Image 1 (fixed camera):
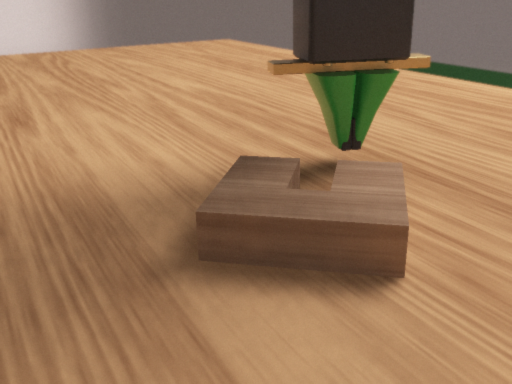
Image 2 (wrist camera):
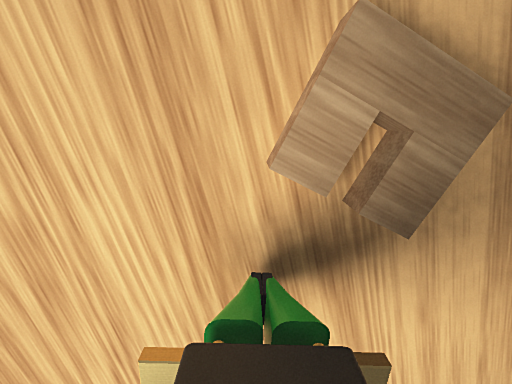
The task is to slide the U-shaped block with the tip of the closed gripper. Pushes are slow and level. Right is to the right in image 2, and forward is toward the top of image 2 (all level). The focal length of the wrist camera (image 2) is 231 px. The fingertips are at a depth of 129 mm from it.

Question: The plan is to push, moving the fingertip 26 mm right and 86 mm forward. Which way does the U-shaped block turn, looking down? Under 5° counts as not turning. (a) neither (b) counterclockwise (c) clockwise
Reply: c
